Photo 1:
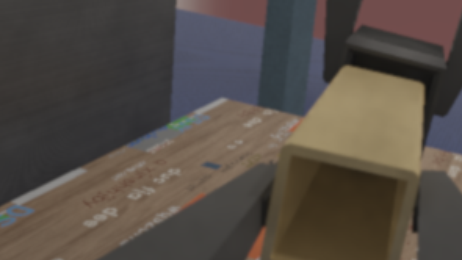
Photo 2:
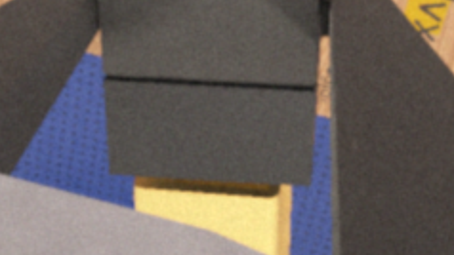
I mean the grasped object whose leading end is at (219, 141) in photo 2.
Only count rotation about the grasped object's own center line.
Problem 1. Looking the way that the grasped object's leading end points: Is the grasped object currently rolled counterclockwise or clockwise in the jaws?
clockwise
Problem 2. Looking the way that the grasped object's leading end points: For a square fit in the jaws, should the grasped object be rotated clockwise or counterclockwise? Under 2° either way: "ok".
counterclockwise
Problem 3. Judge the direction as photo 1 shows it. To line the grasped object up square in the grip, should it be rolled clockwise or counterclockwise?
counterclockwise
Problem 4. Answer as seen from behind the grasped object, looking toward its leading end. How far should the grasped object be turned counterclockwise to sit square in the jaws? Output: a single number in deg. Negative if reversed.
11
